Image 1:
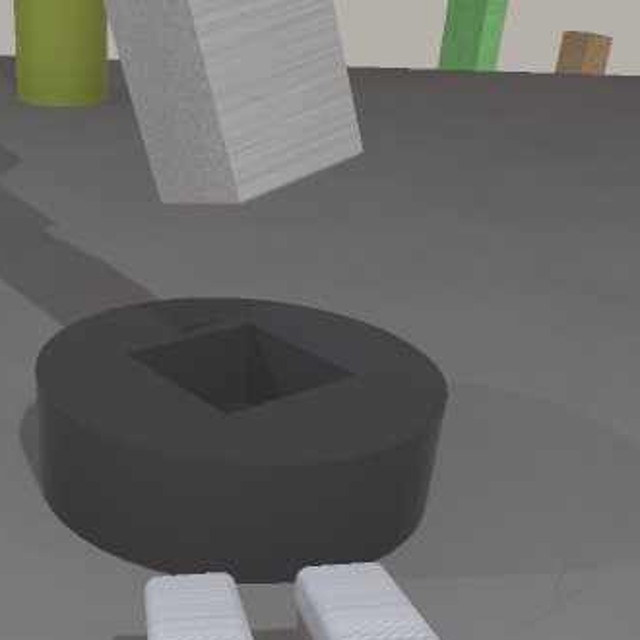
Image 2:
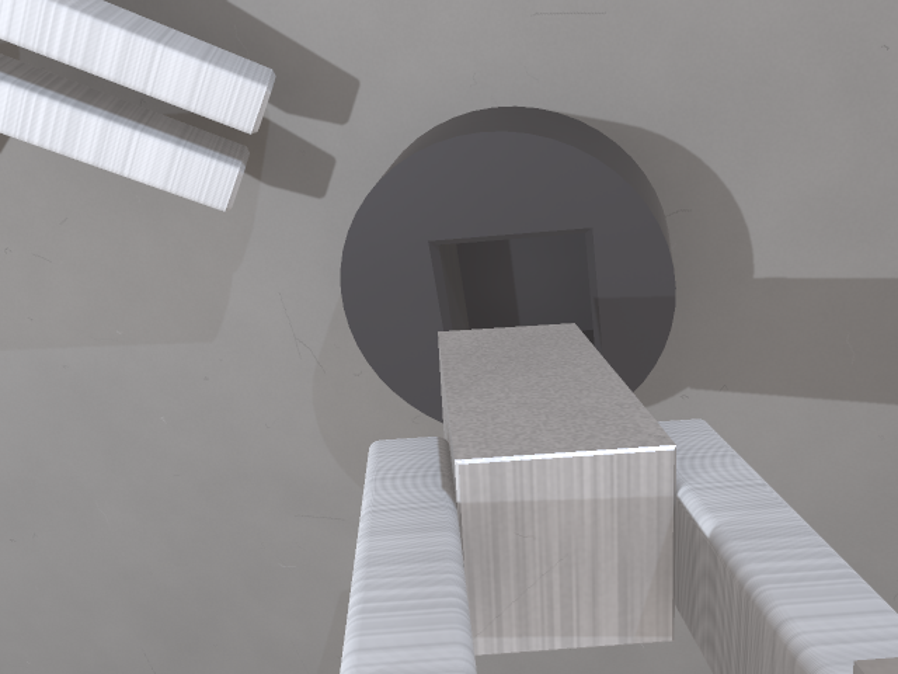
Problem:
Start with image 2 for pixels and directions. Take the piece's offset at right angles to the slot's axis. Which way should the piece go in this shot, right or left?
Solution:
It should go left.

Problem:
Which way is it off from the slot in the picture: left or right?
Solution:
Right

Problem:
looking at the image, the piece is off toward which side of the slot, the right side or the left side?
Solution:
the right side

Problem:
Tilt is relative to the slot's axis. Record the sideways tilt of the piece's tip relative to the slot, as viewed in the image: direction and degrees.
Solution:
Left, 9.8°

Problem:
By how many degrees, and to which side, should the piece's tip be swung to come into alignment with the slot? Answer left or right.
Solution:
9.8 degrees, right

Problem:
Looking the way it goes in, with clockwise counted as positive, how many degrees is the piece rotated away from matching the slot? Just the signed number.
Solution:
+4.7

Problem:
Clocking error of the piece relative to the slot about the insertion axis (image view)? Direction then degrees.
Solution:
CW 4.7 deg

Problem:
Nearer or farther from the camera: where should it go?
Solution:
nearer

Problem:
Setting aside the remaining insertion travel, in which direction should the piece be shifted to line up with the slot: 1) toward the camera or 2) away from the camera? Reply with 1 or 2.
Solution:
1

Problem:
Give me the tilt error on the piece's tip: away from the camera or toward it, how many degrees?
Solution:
Away from the camera, 16.3°

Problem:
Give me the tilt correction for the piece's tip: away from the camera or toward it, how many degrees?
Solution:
Toward the camera, 16.3°
